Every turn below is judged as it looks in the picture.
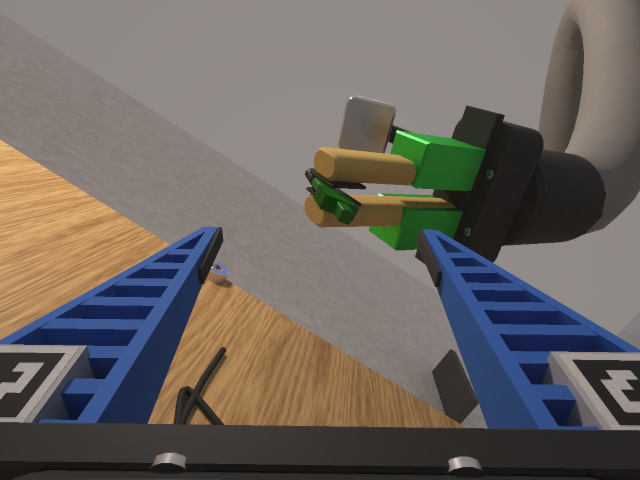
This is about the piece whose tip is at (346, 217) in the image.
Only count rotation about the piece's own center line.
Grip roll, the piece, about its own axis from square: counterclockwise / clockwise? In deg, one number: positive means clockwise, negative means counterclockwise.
+14.1
